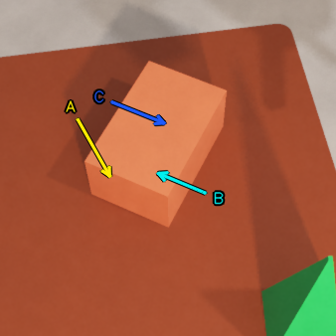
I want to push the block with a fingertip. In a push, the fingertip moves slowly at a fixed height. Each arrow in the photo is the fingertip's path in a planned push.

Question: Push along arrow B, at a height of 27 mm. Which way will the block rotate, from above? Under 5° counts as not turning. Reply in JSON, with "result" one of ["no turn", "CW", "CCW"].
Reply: {"result": "CW"}
